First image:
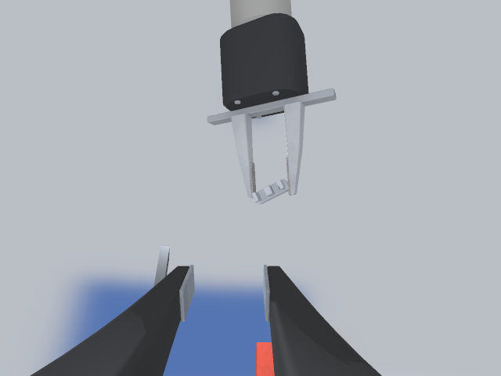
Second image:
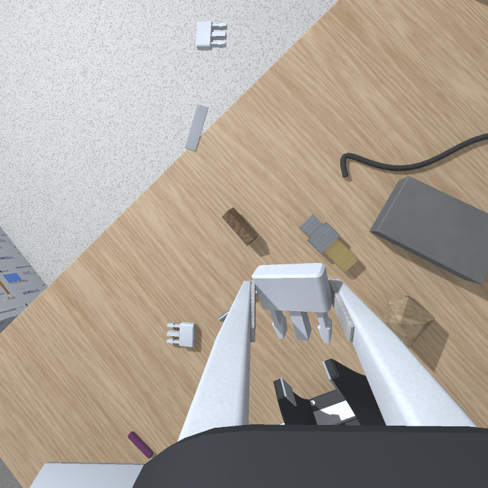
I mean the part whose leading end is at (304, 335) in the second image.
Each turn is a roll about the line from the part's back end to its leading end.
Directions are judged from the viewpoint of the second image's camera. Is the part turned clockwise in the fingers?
yes

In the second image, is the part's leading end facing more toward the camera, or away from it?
away

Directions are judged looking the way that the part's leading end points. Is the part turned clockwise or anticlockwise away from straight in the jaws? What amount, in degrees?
22.4 deg clockwise

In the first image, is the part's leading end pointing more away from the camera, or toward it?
toward
